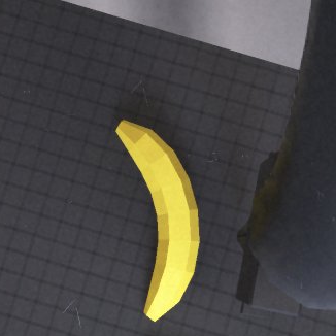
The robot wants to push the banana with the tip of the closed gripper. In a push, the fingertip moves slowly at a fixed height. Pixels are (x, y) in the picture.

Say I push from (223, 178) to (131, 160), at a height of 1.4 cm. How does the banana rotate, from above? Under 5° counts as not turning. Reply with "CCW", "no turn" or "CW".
CCW
